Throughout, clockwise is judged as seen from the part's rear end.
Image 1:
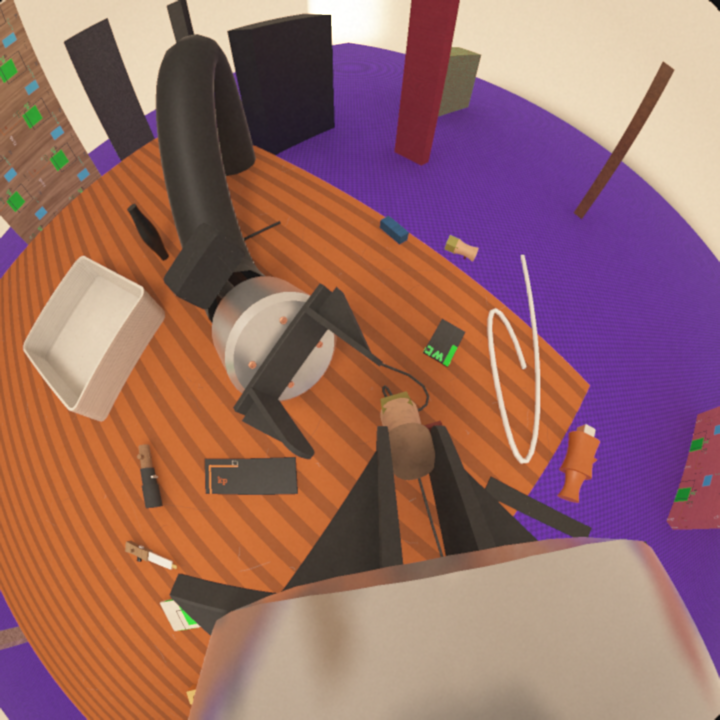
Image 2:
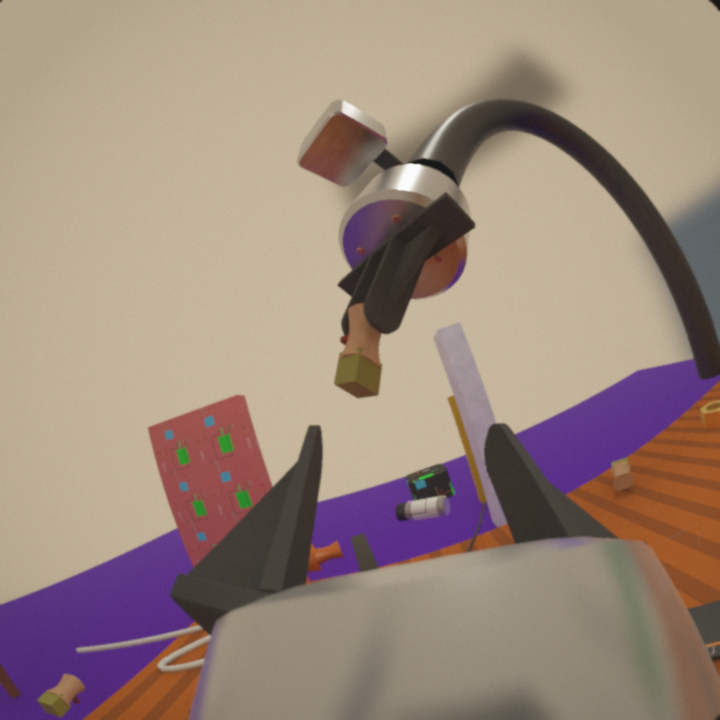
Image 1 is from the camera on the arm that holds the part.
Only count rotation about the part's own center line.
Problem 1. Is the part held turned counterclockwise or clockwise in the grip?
Counterclockwise
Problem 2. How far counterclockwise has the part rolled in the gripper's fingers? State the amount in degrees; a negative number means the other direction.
+17
